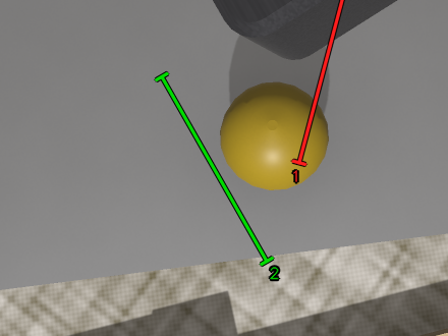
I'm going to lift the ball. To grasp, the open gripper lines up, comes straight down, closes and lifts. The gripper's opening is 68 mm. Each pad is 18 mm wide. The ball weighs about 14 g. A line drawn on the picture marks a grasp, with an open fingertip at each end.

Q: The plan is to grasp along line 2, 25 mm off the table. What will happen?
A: It slips out as the fingers close.
